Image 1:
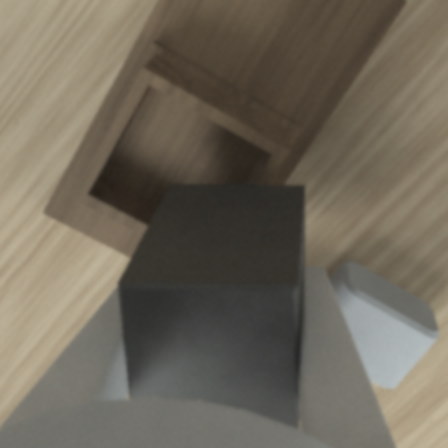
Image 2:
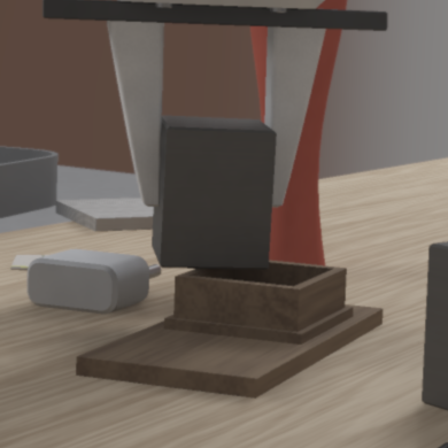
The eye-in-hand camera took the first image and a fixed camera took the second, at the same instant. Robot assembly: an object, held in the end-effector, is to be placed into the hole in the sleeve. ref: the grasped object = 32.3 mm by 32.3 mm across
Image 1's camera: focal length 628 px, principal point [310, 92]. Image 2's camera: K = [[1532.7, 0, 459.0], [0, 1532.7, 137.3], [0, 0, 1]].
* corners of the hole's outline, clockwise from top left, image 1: [148, 84], [272, 154], [205, 256], [87, 194]
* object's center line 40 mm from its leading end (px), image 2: [215, 129]
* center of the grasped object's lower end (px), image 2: [208, 258]
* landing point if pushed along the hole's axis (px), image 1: [240, 240]

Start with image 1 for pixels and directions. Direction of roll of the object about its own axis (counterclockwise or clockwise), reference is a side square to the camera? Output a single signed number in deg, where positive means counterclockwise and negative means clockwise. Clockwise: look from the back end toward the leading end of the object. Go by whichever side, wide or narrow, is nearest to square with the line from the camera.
14
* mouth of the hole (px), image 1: [178, 174]

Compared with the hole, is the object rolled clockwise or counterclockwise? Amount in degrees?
counterclockwise, 32 degrees

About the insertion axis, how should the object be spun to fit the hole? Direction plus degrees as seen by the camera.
CW 32°
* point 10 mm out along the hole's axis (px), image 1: [169, 194]
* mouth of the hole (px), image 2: [263, 271]
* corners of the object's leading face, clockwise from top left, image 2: [153, 248], [251, 250], [265, 269], [162, 268]

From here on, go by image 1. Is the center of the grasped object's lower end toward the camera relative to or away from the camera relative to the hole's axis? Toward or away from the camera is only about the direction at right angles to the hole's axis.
away

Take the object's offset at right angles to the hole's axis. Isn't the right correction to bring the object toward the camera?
Yes
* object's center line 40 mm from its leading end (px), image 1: [212, 354]
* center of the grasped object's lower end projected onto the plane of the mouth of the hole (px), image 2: [208, 261]
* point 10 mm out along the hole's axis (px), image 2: [264, 238]

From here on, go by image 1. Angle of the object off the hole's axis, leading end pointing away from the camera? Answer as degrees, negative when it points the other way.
1
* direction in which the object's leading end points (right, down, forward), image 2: [-0.07, 0.99, 0.11]
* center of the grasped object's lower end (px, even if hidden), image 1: [240, 242]
